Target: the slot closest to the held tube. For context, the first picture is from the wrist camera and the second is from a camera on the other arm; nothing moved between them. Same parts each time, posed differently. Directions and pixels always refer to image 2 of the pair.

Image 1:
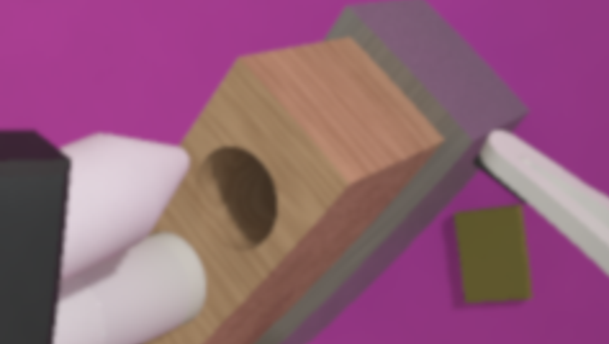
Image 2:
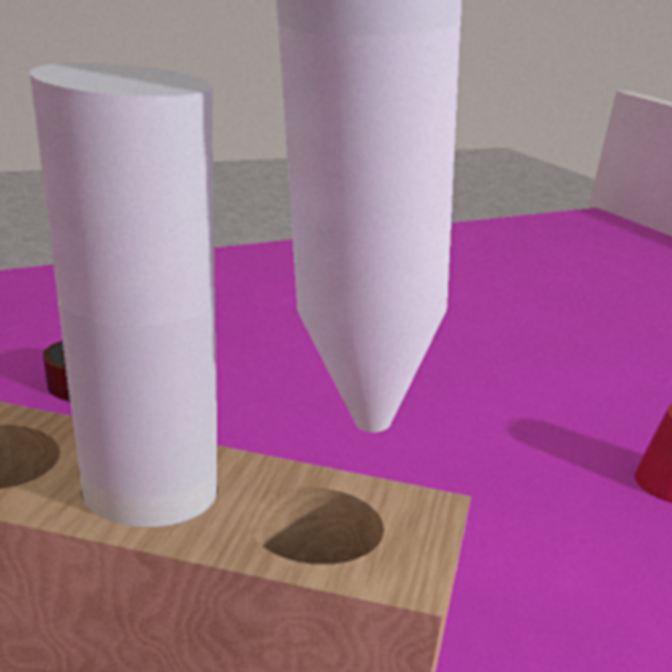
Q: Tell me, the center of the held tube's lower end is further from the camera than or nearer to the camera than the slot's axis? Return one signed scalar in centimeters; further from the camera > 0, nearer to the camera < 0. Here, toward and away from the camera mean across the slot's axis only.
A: 1.01
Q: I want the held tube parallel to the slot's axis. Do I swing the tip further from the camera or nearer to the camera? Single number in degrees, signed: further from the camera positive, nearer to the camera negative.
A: -2.3
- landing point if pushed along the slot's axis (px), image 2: [364, 501]

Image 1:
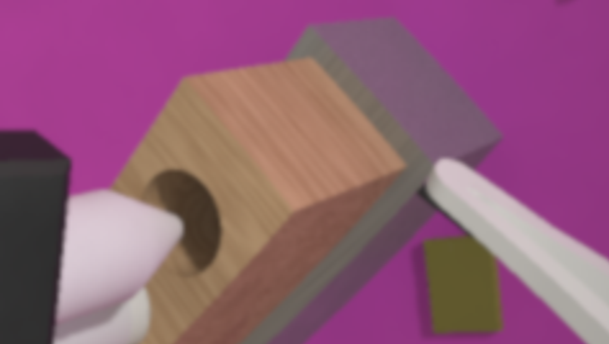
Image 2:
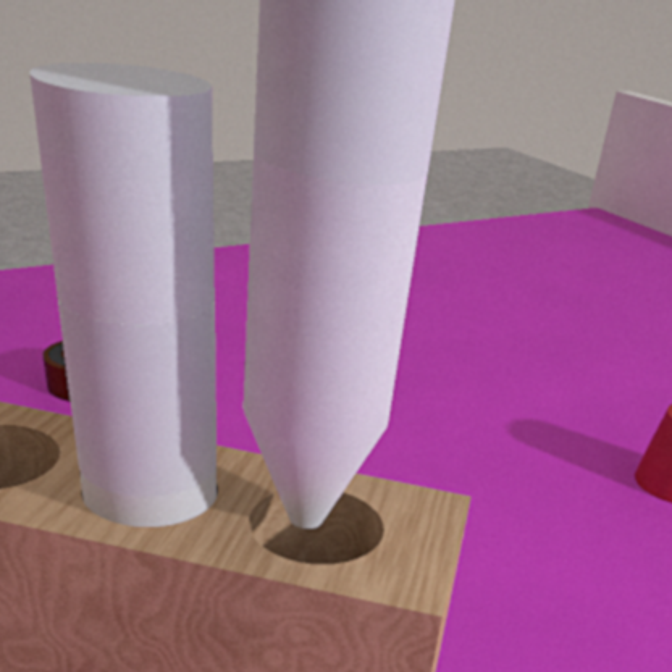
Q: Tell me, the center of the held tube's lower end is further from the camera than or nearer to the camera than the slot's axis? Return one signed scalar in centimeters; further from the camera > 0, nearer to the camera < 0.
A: 0.11
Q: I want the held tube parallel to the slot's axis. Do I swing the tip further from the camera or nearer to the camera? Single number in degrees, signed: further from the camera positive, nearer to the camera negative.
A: -0.1
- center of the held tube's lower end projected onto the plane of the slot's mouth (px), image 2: [305, 519]

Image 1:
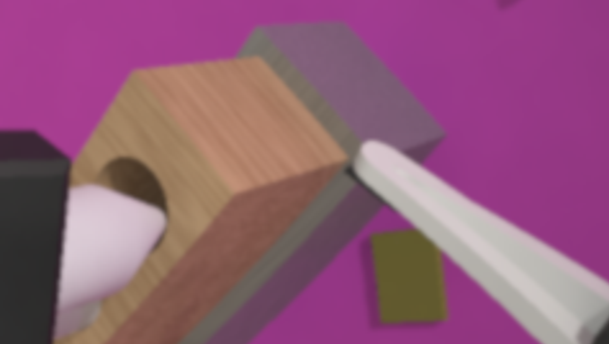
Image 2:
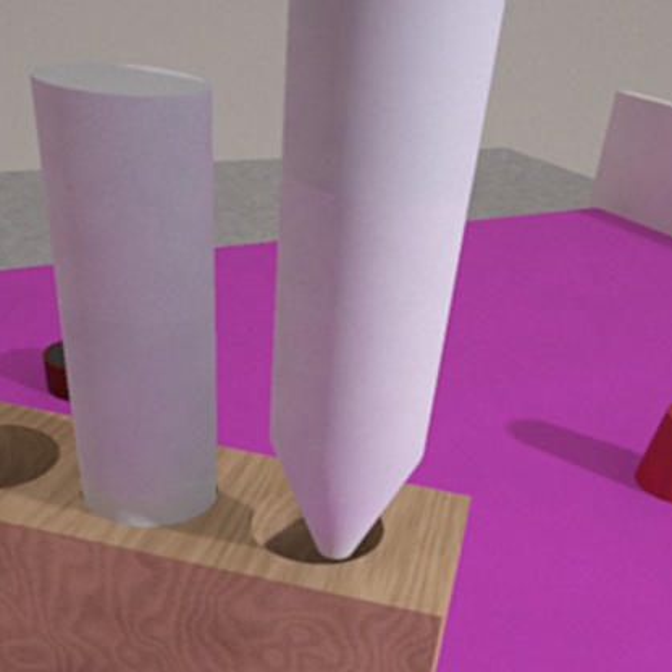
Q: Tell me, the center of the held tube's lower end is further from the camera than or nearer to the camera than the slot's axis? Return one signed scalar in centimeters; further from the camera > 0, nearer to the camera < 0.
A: -1.05
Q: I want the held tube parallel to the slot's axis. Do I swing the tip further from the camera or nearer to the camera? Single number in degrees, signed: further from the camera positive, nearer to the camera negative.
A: -2.2
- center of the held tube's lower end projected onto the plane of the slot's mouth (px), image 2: [334, 555]

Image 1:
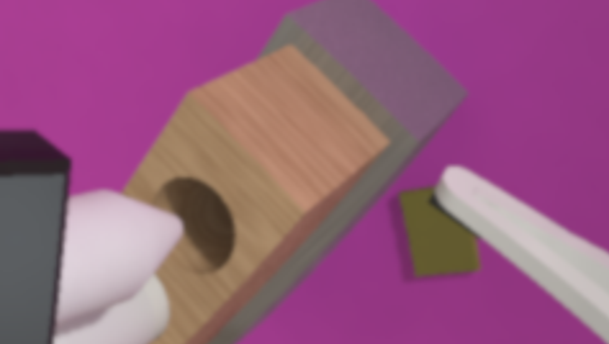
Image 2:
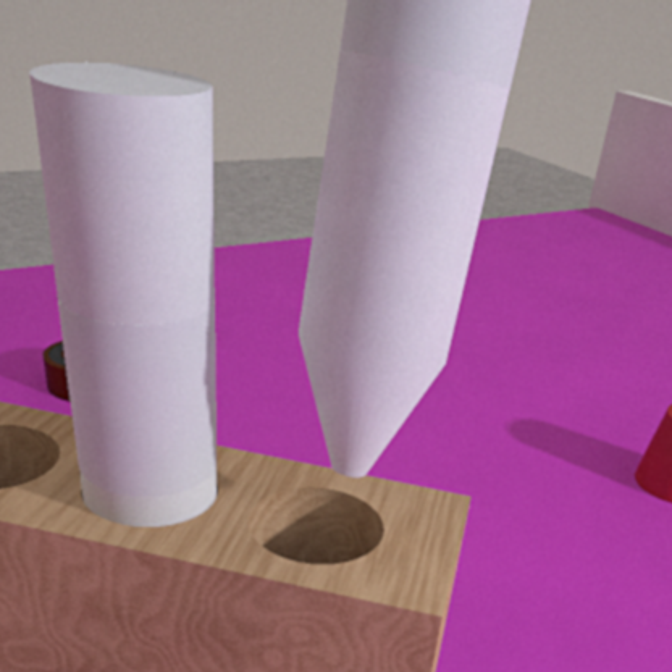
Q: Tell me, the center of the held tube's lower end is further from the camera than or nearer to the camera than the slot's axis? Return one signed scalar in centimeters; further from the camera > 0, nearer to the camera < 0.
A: -0.01
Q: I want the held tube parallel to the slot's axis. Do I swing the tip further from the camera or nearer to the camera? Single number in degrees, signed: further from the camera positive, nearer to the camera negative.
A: 8.7
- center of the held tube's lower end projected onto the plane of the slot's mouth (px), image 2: [343, 526]

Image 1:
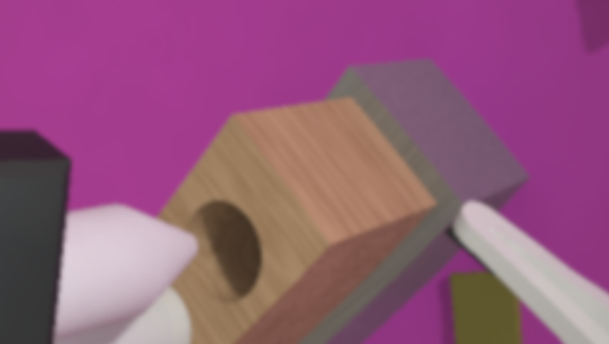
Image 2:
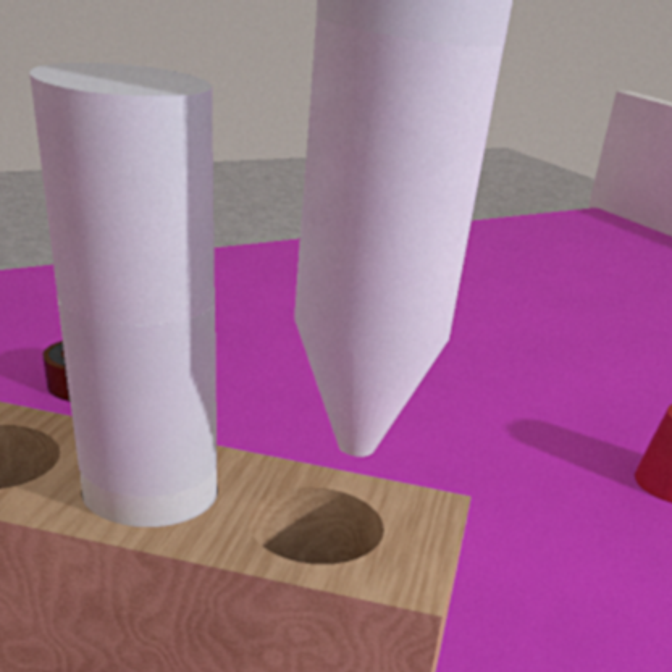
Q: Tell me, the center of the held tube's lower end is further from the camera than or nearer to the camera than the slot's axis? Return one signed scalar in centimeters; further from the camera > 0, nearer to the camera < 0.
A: 0.00
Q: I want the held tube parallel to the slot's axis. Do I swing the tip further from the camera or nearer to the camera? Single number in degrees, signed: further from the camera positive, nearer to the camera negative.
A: 0.5
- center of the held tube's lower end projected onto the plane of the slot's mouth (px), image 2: [348, 526]

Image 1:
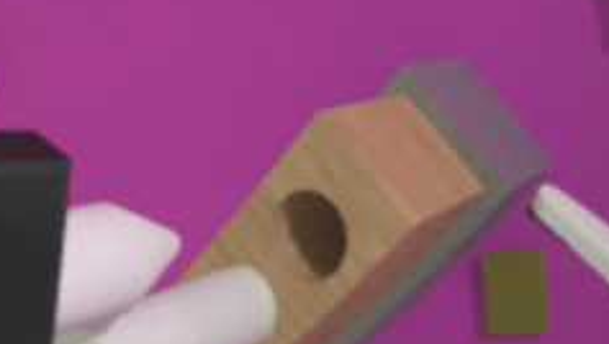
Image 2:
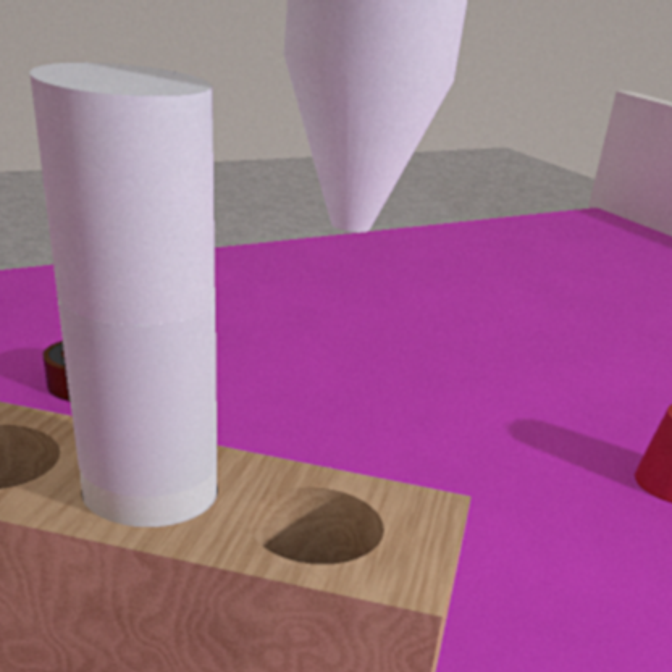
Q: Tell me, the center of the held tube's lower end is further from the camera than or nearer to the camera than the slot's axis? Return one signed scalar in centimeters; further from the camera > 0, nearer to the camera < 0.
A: 1.21
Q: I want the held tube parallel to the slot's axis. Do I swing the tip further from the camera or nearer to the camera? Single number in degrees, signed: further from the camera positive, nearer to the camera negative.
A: 0.7
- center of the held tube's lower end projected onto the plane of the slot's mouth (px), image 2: [328, 493]
